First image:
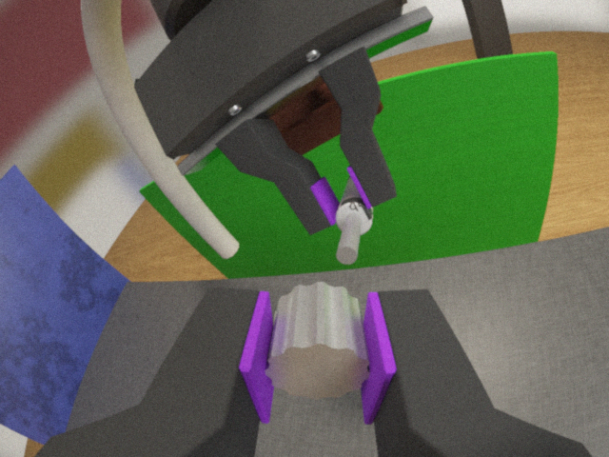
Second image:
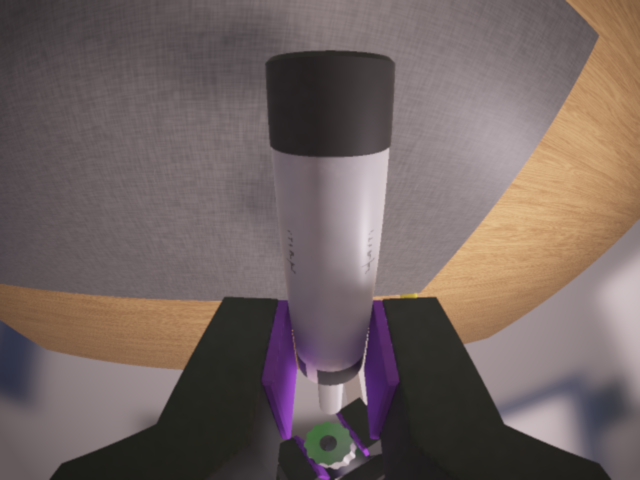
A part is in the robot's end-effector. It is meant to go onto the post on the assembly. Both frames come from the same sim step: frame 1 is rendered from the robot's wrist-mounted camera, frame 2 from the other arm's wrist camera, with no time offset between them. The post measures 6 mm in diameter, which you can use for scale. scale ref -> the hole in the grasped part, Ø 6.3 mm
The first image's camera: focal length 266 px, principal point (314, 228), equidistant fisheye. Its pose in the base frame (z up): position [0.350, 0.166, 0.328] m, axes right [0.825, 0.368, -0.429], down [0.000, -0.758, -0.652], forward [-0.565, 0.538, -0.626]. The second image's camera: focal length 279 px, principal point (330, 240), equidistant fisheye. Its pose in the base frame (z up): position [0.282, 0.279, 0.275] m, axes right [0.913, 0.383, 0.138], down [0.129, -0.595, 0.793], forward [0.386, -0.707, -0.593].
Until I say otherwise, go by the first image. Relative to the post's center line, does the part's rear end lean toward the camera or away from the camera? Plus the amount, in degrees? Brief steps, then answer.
Leading end at (318, 315)
10 mm back along its center line: (318, 355)
If it were straight, that would be at (306, 354)
The difference has a component of 1.3 px toward the camera
At about 3.2 px/mm, that's 1.3 / 3.2 = 0.4 mm
Its rear end leans asin(0.4 / 10) = 2° that way, so its leading end points away from the camera
So: toward, 2°
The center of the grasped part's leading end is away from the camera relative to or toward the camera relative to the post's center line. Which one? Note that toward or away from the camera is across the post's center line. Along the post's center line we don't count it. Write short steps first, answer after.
The first image: leading end at (318, 315), post at (346, 255)
The second image: leading end at (328, 443), post at (330, 404)
Let g be the gap along the axis, d the offset away from the first image's camera, and s the offset to the right in the first image
s ≈ -3.0 mm
In the first image it looks 12.9 mm out along the axis: 0.54 g + 0.84 d + 0.03 s = 12.9
In the second image it looks 14.6 mm out along the axis: 0.4 g - 0.71 d - 0.58 s = 14.6
Solving: g = 27.8 mm, d = -2.4 mm
So: toward
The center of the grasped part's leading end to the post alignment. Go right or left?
right
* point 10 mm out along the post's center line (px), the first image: (342, 276)
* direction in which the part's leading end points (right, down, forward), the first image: [0.02, -0.44, 0.90]
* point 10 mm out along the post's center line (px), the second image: (330, 417)
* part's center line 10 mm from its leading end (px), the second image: (332, 447)
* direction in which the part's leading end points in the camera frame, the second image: [-0.17, -0.78, -0.61]
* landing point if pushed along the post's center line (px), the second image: (327, 416)
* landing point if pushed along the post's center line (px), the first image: (338, 246)
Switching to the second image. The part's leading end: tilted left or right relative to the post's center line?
left
